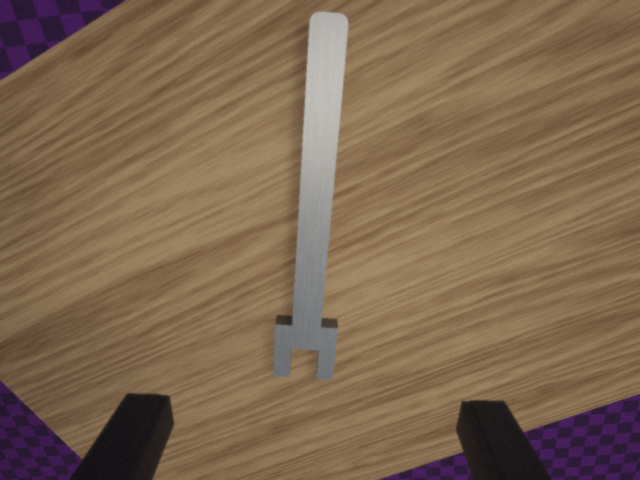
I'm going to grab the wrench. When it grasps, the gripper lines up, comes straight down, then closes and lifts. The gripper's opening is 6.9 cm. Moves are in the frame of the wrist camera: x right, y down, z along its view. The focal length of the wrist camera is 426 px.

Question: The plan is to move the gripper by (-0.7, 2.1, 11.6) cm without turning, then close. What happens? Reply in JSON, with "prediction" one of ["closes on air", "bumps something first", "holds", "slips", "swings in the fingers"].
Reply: {"prediction": "holds"}

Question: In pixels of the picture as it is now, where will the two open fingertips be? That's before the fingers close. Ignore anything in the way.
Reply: (236, 361) and (370, 363)
